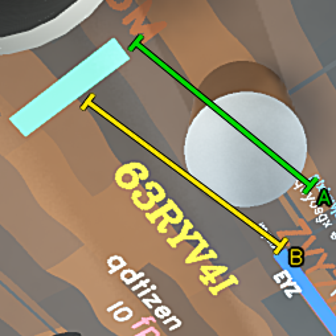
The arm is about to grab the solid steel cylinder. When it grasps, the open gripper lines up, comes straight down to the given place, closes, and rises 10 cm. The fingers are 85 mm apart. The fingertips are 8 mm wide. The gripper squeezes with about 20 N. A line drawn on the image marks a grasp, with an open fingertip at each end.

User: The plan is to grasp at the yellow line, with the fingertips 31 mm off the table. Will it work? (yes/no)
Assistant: no
